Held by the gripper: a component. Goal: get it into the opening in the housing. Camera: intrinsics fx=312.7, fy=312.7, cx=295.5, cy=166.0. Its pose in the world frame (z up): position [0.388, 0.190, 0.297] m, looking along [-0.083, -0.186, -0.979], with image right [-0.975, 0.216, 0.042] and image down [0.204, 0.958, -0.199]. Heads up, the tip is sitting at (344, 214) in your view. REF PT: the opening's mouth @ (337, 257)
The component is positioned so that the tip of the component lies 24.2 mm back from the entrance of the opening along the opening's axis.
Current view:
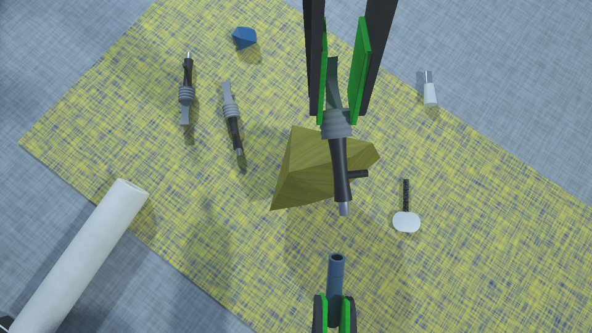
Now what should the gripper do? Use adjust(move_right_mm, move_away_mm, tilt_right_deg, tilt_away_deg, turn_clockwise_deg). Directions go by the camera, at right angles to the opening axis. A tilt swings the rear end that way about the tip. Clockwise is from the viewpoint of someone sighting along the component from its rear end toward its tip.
adjust(-2.0, -0.4, 11, -8, 0)
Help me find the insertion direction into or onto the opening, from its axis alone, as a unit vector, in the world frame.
[0.21, 0.86, -0.46]
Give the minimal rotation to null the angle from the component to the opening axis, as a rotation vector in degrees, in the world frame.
[-10, -2, -8]
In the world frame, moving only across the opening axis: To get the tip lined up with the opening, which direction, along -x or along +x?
+x
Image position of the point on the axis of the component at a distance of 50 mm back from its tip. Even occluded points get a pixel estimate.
(334, 114)
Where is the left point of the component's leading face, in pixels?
(338, 215)
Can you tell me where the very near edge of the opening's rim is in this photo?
(336, 260)
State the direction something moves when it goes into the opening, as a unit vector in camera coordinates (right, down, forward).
[-0.04, 0.96, 0.27]
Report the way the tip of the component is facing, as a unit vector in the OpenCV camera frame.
[0.12, 0.99, 0.11]
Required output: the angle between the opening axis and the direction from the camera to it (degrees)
59 degrees
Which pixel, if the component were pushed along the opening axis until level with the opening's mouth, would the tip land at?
(341, 257)
